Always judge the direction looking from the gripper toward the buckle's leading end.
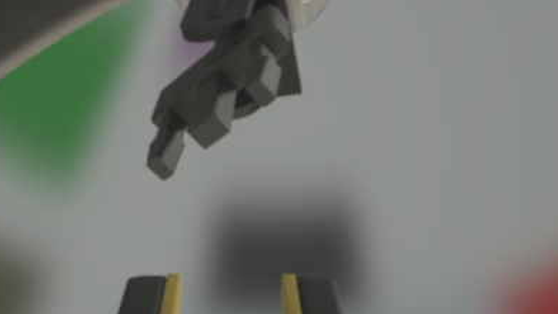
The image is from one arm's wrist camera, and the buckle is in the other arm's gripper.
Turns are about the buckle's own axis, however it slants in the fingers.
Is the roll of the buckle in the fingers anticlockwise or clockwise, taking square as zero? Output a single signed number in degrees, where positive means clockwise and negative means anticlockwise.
30.4
